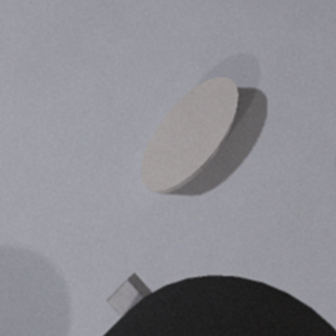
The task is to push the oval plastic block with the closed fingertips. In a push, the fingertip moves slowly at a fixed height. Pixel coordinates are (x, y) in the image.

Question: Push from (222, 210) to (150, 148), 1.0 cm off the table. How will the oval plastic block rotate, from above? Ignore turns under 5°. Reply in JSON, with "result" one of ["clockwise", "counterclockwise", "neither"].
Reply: {"result": "clockwise"}
